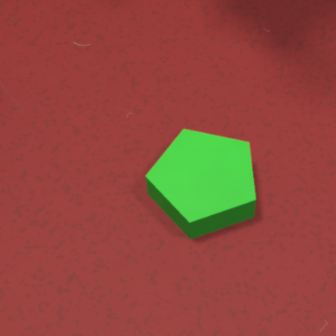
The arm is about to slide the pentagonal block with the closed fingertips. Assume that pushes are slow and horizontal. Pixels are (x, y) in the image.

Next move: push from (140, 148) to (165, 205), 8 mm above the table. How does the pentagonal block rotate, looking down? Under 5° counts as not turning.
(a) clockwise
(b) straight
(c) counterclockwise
c

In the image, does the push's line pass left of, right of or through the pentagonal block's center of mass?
Left of it

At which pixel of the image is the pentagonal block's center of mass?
(204, 182)
